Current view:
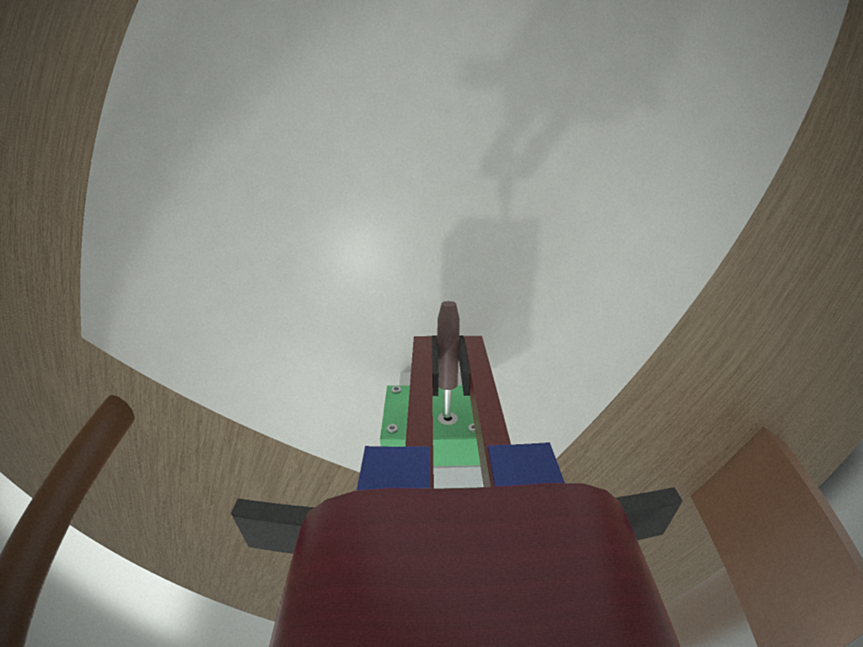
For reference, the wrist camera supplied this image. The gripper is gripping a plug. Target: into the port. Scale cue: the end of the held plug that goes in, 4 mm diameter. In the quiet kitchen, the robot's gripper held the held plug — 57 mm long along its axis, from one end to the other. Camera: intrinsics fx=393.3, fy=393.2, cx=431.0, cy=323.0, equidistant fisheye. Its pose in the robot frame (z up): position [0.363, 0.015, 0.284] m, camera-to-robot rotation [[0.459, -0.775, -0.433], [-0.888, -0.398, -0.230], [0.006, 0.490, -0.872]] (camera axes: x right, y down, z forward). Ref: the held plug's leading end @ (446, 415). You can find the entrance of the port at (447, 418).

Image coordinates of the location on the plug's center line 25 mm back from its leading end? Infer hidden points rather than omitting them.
(447, 371)
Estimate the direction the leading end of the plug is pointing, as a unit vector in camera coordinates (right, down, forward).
[0.00, 0.91, 0.41]
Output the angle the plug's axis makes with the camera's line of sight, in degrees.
53 degrees
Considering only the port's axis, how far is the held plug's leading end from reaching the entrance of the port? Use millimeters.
1.5 mm
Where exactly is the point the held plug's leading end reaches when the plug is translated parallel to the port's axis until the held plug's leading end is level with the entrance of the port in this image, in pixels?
(446, 418)
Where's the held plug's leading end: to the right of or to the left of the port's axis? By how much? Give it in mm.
Left, 0.6 mm
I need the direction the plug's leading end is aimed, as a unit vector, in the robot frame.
[-0.88, -0.46, 0.09]
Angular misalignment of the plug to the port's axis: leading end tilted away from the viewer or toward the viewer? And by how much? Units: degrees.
Toward, 5 degrees
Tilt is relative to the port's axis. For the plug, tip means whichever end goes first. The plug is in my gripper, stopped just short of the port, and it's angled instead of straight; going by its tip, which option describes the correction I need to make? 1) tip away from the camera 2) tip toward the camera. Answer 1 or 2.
1
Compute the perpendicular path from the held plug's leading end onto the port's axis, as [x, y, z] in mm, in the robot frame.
[0.3, -0.6, 0.0]
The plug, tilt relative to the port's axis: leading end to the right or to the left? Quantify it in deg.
0 degrees
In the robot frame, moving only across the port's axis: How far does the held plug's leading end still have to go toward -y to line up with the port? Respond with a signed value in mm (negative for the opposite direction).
0.6
